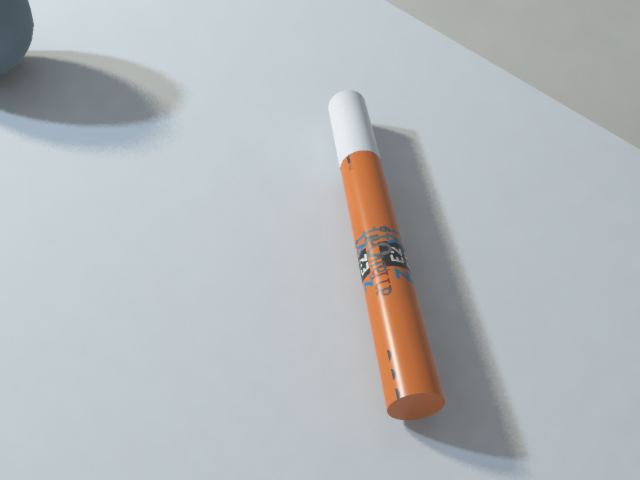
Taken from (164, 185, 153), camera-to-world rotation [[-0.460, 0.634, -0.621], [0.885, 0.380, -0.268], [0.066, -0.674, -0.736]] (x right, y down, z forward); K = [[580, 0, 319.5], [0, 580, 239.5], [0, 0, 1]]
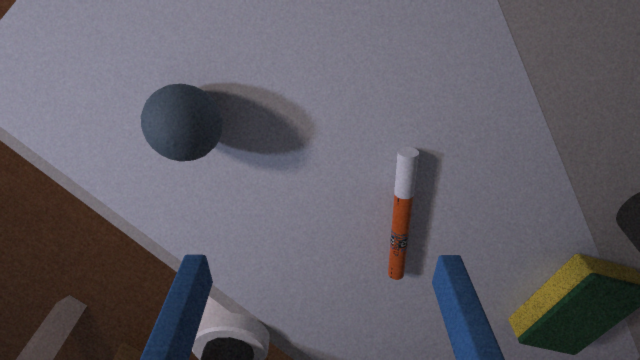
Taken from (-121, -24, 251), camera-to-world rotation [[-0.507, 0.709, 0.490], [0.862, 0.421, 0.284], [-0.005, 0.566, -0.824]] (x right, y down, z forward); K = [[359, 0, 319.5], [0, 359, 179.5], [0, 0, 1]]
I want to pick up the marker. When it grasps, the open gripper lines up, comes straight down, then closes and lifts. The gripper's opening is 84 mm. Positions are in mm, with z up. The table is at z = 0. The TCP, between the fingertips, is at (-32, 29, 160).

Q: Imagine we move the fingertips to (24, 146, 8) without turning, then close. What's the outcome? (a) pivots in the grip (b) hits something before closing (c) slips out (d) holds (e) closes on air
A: d
